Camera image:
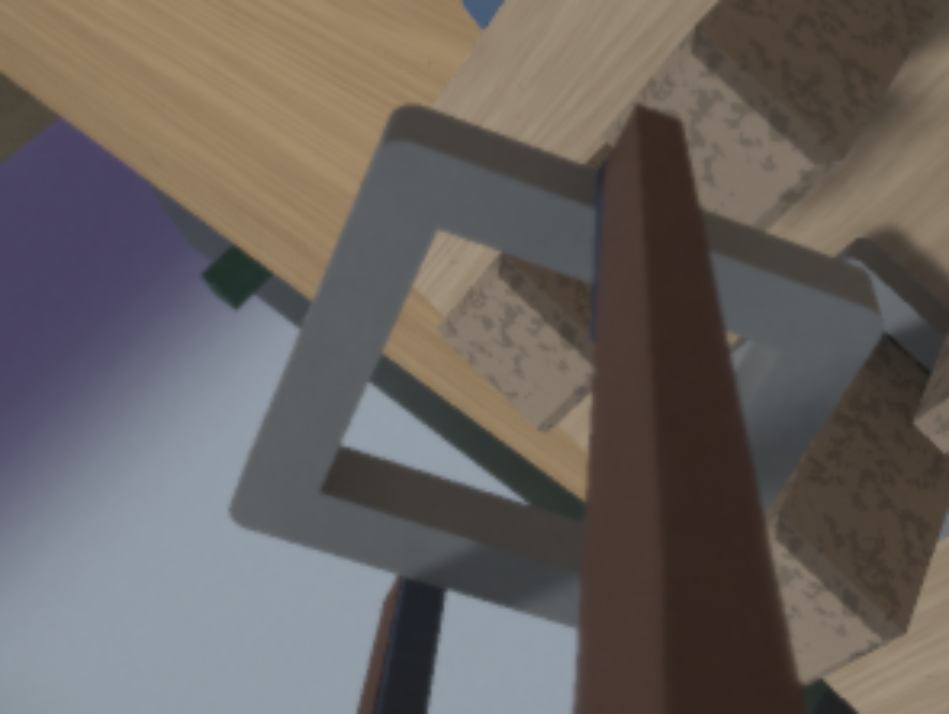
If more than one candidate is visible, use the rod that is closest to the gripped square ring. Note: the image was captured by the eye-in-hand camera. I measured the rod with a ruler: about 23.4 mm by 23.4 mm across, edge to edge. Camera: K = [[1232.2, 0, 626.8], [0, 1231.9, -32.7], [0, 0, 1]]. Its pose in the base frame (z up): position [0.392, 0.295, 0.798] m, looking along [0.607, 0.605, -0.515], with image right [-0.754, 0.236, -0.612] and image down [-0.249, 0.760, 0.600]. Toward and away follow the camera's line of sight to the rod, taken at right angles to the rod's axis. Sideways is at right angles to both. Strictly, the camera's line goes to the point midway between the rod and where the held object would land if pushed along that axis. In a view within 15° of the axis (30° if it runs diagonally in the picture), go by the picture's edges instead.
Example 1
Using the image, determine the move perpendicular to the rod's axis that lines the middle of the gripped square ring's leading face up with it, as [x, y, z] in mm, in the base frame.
[0.6, -1.3, -0.3]
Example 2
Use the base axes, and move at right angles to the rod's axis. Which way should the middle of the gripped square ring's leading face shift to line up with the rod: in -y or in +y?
-y
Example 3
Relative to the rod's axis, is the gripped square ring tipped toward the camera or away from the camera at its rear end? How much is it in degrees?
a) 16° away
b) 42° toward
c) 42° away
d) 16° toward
d
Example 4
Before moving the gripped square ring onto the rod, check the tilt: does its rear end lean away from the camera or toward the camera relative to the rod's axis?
Toward
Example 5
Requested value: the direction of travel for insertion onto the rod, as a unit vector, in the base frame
[0.24, 0.30, -0.92]
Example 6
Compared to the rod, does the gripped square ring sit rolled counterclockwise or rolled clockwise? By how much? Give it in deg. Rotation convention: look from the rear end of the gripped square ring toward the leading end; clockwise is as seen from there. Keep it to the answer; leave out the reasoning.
Counterclockwise, 10°
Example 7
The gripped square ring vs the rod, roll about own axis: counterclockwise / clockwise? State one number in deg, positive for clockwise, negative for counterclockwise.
-10
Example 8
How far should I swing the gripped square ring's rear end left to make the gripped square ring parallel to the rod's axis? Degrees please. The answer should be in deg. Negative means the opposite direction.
23
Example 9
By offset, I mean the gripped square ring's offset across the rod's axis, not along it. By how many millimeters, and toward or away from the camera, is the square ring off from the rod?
0.8 mm away from the camera.
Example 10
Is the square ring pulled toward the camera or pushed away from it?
pushed
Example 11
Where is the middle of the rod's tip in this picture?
x=709, y=154
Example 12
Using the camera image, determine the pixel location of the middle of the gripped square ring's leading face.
x=547, y=375
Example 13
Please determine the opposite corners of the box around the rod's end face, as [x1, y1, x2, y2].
[612, 53, 815, 249]
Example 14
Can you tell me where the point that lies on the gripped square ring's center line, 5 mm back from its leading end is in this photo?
x=544, y=413
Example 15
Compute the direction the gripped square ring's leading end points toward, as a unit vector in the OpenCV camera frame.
[0.00, -0.40, 0.92]
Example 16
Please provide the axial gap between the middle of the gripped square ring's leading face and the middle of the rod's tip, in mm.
40.0 mm
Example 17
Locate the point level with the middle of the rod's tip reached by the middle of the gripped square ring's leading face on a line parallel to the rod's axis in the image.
x=713, y=164
